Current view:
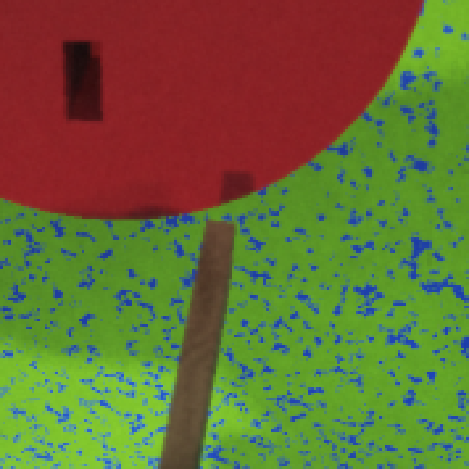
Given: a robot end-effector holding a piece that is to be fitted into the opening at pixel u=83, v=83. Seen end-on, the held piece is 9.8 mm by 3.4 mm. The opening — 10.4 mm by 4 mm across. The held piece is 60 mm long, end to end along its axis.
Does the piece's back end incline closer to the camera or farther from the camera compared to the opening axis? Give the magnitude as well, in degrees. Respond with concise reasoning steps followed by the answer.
If it were straight, the piece would be seen about 43° from end-on
It's seen about 43° from end-on
Its back end leans 43 - 43 = 0°
Answer: 0°
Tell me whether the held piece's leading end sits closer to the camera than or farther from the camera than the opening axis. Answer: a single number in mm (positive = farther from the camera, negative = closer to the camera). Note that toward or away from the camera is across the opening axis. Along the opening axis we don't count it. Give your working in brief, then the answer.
Leading end at (218, 253), opening at (83, 83)
Gap along the axis ≈ 11.7 mm
Pushed straight in, it lands at (217, 187)
Its miss has a component of 100.1 px farther from the camera
Scale that way ≈ 7.01 px/mm
Offset = 100.1 / 7.01 = 14.3 mm
Answer: 14.3
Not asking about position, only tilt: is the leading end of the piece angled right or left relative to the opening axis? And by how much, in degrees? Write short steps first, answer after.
Leading end at (218, 253)
30 mm back along its center line: (182, 454)
If it were straight, that would be at (223, 457)
The difference has a component of 41.2 px left
At about 9.76 px/mm, that's 41.2 / 9.76 = 4.2 mm
Its back end leans asin(4.2 / 30) = 8° that way, so its leading end points right
Answer: 8° right
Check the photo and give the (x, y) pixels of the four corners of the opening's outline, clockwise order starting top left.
(63, 42), (100, 43), (102, 122), (67, 121)
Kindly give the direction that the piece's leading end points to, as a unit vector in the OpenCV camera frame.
[0.16, -0.80, 0.57]
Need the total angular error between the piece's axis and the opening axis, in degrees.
8
